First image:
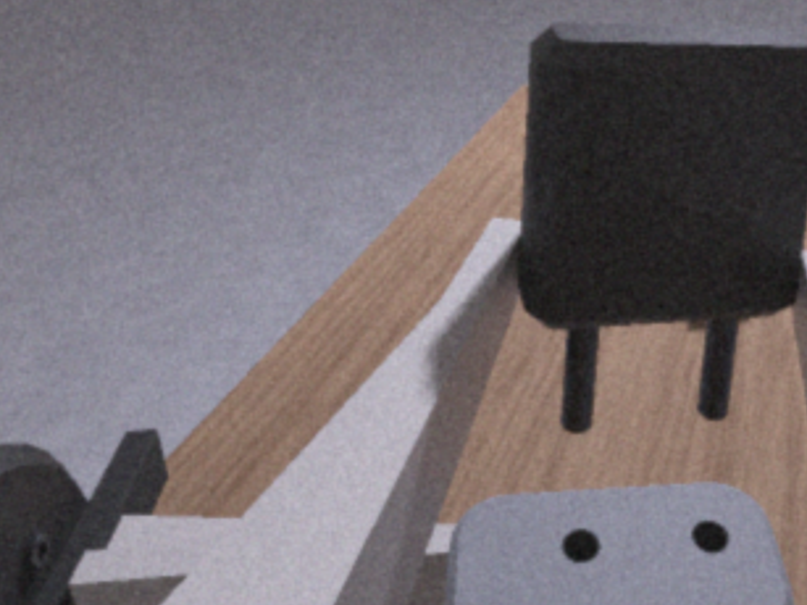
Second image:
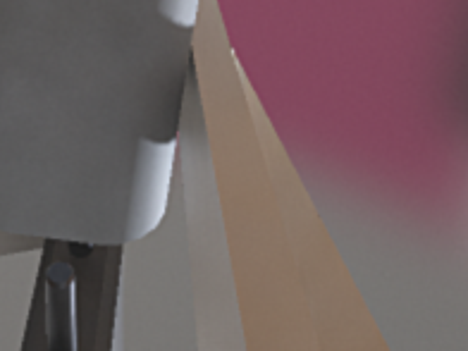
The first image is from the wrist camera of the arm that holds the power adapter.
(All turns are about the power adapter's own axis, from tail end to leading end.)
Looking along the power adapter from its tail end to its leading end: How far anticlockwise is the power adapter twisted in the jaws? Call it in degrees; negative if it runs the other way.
+18
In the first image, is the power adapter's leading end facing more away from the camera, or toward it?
Away
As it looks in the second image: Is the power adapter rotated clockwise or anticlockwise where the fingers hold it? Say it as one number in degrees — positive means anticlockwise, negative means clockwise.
-18
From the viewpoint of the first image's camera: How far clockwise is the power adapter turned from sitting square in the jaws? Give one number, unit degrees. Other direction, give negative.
-18
